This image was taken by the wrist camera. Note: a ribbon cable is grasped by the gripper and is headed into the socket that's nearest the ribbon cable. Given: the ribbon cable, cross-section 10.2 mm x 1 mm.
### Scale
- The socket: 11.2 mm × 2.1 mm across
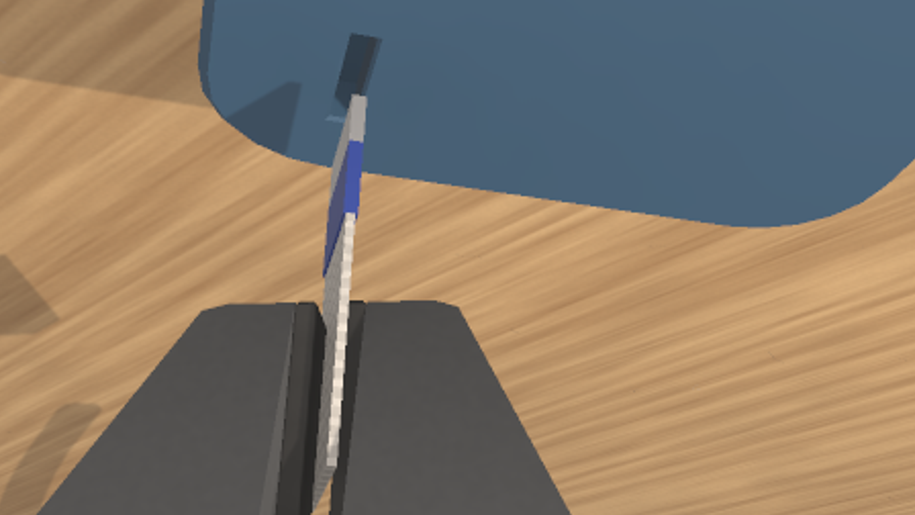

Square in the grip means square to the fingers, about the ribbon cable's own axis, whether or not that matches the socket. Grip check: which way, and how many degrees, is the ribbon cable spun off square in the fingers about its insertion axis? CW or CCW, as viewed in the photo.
CW 17.6°

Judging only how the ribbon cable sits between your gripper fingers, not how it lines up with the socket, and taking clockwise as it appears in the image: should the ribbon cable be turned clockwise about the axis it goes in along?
No
